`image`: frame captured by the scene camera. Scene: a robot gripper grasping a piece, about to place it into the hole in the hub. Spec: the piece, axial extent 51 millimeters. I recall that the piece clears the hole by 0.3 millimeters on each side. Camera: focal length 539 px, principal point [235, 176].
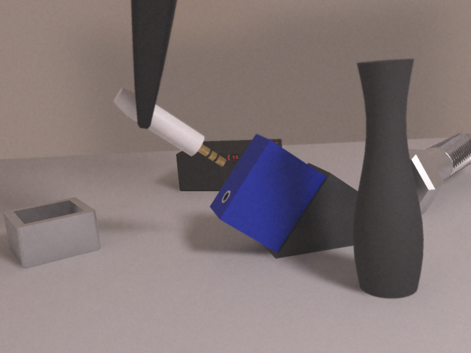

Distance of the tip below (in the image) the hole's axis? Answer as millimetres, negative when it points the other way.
-11
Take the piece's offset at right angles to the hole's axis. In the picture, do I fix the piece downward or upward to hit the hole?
Fix it downward in the picture.
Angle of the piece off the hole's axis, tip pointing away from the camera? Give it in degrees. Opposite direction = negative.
3
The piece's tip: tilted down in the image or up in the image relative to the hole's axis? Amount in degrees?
1 degree down
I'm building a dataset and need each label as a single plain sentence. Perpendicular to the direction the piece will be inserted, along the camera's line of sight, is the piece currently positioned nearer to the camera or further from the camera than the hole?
It is positioned further from the camera.
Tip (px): [224, 163]
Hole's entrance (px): [226, 196]
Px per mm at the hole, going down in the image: 2.4
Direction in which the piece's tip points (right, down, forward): [0.78, 0.50, 0.36]
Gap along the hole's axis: 7 mm
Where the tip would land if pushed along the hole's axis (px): [238, 172]
